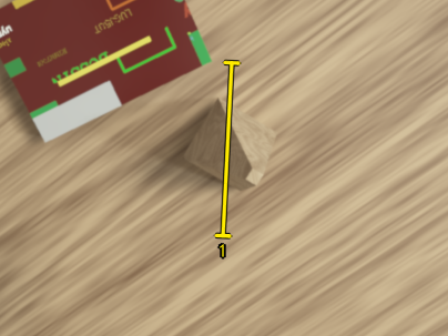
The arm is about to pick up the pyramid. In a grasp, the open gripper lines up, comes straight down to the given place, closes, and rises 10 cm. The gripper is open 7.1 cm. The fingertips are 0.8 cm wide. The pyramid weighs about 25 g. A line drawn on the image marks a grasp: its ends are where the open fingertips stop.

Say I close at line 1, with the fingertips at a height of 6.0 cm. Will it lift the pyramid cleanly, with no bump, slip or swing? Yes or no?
No
